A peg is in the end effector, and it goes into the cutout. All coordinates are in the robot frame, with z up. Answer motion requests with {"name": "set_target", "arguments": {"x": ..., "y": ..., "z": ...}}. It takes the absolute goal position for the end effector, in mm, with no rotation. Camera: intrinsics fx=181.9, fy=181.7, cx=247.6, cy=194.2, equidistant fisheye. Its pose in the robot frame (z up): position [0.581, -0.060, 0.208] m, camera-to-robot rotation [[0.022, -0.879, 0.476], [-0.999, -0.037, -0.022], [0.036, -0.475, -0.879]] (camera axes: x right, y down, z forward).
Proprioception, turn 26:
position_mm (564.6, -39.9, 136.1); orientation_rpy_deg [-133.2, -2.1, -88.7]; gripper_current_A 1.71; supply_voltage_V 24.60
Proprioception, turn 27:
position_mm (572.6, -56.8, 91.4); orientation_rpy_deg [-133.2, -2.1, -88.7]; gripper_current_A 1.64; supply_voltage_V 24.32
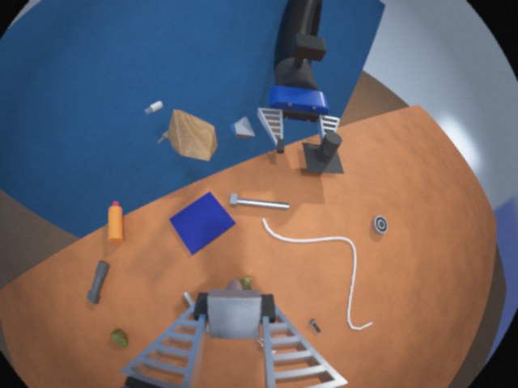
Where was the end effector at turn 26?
(564.6, -39.9, 136.1)
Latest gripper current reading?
1.64 A
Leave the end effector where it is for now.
{"name": "set_target", "arguments": {"x": 572.6, "y": -56.8, "z": 91.4}}
